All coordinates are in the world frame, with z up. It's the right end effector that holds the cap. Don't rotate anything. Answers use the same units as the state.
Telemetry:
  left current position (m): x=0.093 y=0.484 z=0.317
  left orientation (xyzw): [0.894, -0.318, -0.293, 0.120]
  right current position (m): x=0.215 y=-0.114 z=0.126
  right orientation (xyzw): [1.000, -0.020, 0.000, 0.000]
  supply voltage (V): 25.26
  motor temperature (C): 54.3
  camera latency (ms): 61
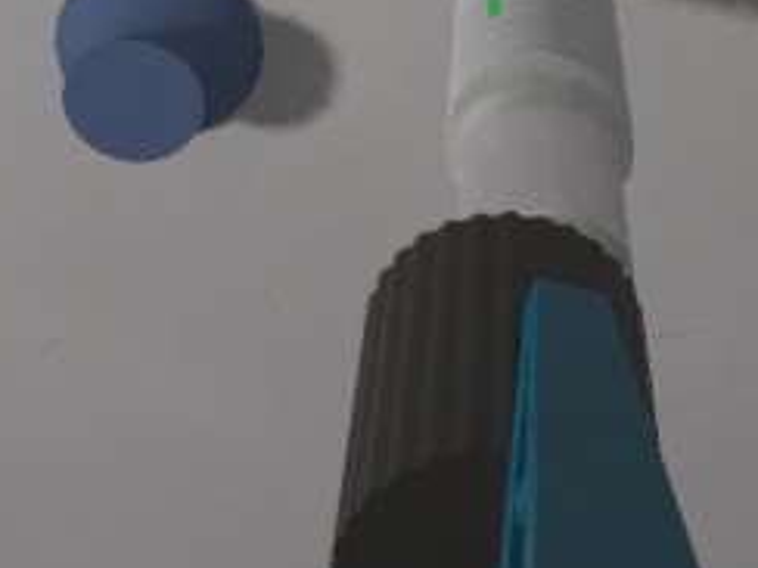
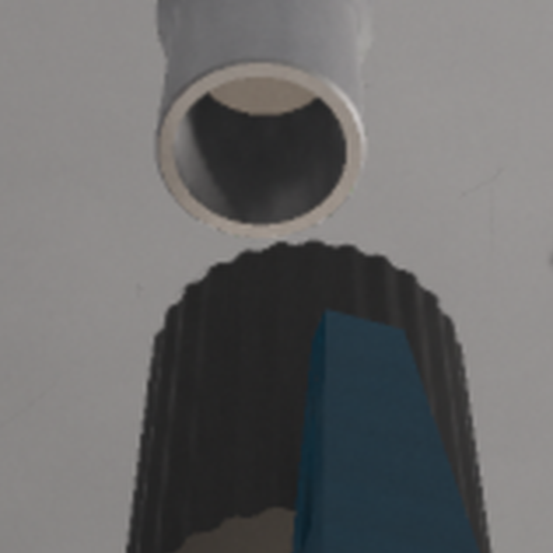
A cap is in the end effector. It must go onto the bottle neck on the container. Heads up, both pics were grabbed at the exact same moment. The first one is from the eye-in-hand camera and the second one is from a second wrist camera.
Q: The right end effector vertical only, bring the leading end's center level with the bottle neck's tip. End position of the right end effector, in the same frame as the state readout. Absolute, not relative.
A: x=0.215 y=-0.114 z=0.109
